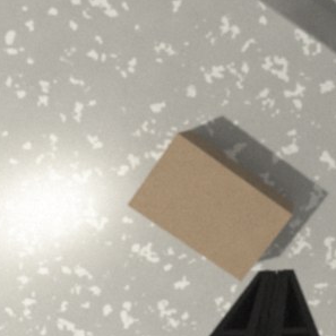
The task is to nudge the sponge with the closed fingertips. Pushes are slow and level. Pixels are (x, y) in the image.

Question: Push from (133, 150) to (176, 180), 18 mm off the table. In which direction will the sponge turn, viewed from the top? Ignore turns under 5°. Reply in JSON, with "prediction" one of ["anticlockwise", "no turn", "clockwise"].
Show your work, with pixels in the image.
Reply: In the image, it goes mostly right.
The center of mass is at (215, 204).
The push's line passes through the center of mass.
Pushing right, through the center of mass, slides it with almost no turn.
Answer: {"prediction": "no turn"}
